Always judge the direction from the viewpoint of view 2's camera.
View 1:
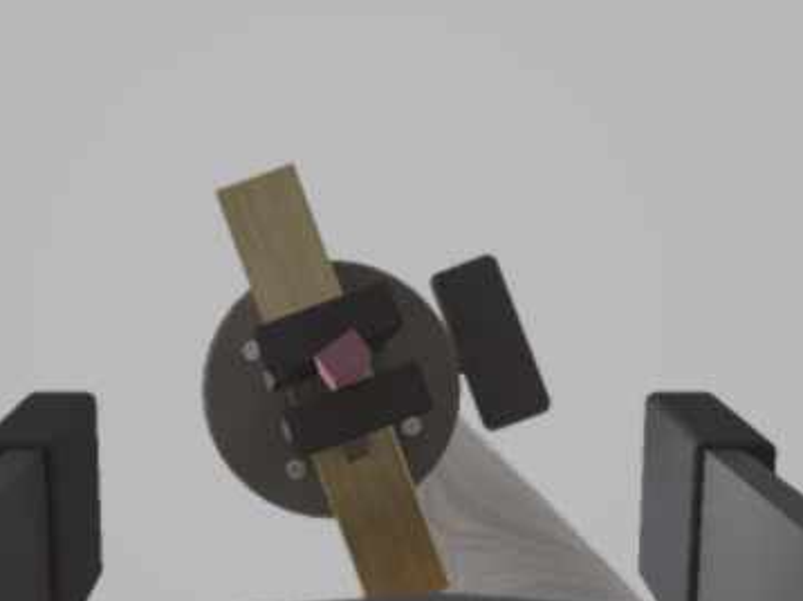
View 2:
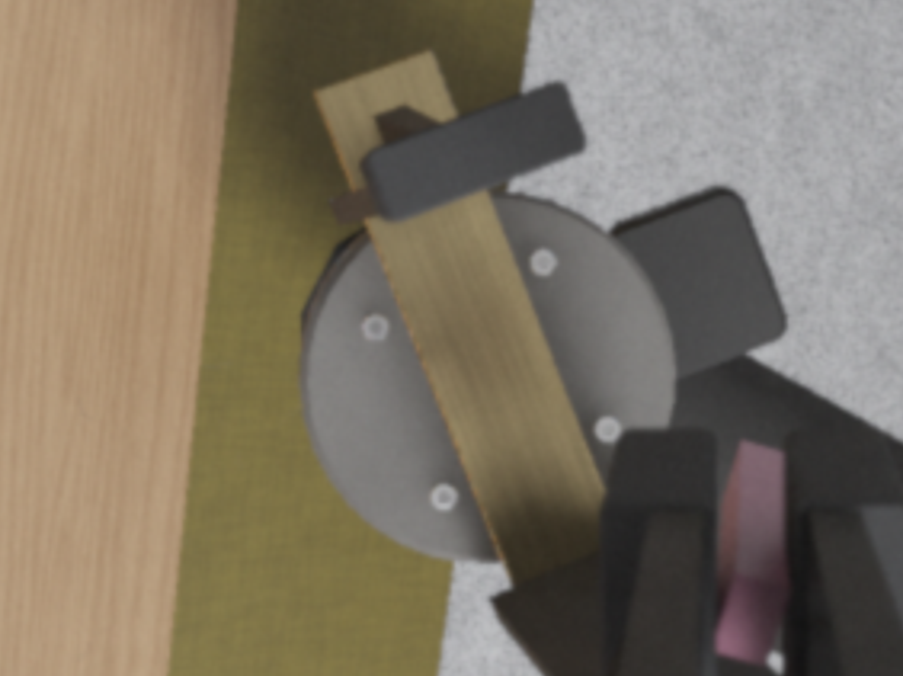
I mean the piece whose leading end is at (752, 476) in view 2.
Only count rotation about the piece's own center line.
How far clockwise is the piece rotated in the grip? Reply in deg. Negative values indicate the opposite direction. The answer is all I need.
16
